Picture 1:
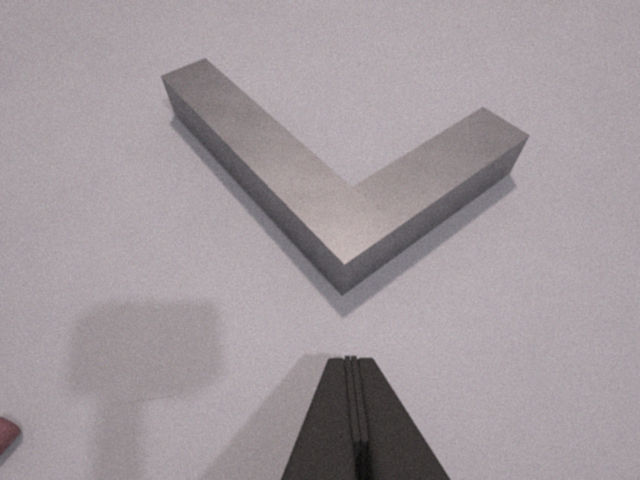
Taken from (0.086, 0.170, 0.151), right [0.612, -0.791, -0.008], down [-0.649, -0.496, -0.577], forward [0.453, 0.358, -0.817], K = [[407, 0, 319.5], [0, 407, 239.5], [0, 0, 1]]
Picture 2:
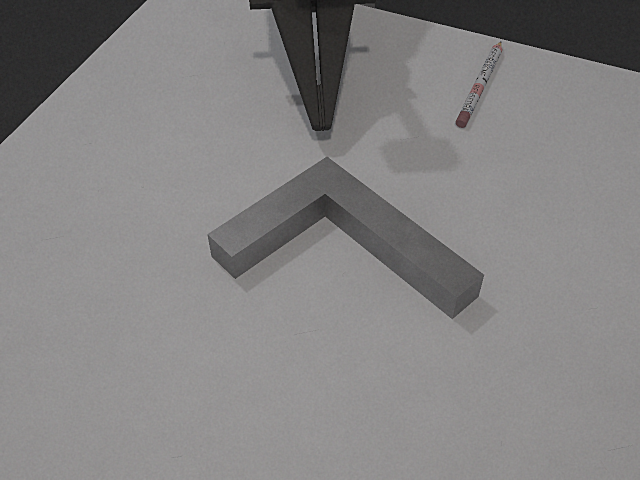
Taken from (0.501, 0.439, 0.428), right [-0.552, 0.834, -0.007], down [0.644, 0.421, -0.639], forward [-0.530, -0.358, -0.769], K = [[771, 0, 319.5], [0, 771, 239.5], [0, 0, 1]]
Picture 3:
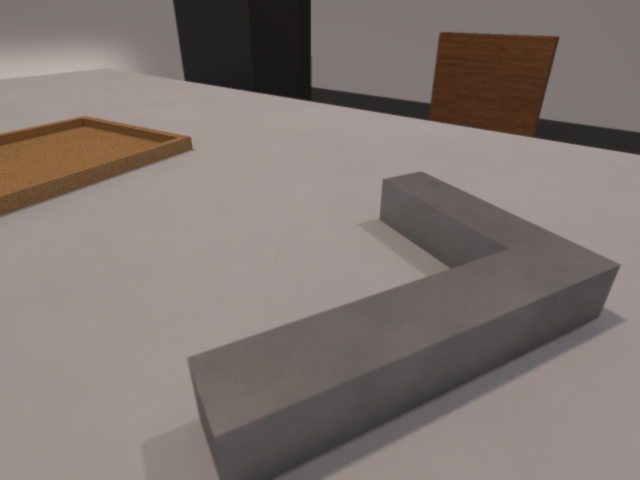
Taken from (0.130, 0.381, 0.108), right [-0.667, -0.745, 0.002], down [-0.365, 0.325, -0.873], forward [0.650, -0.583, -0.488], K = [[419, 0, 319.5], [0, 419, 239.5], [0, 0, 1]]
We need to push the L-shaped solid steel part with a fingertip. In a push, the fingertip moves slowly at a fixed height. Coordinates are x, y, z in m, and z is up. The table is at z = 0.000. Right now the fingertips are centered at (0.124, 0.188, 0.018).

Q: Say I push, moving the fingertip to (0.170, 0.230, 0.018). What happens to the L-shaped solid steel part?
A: It slides along with almost no turn.

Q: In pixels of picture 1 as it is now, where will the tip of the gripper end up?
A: (331, 221)

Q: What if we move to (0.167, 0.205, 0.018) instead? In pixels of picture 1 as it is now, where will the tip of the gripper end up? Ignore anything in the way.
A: (379, 258)

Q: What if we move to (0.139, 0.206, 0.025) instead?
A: (334, 300)

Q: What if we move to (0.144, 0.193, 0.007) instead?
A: (369, 330)

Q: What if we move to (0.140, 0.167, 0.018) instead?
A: (433, 375)
